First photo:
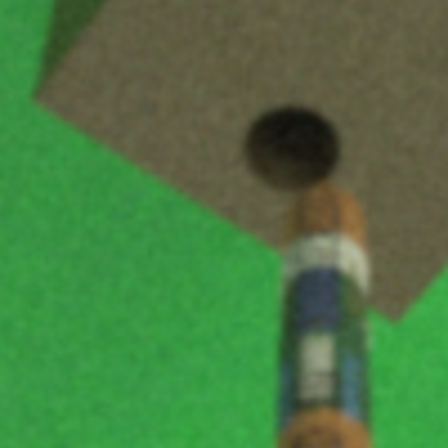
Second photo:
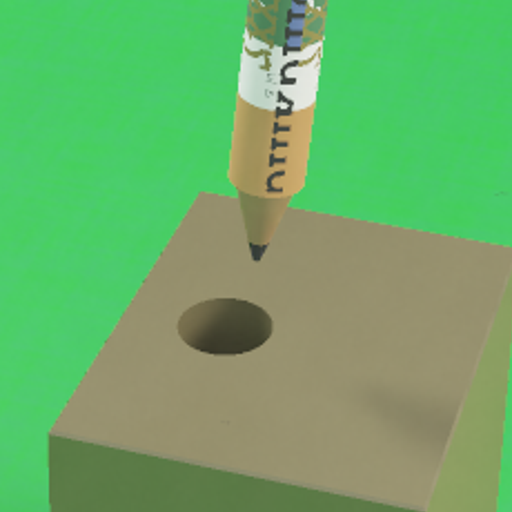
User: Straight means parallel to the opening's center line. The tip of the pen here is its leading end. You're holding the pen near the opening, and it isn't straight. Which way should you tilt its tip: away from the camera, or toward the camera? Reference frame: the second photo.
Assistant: away
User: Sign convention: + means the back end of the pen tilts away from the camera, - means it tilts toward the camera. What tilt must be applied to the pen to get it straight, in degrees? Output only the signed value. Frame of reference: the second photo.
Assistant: -2
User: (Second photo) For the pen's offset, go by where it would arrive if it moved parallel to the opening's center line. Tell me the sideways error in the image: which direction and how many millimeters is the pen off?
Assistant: Right, 3.4 mm
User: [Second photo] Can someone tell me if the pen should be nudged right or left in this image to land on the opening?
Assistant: It should be nudged left.
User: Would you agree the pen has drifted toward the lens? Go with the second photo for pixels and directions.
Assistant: Yes
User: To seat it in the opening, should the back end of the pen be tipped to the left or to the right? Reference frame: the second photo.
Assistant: left
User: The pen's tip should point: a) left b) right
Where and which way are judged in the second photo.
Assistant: b
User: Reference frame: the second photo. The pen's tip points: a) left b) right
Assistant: a
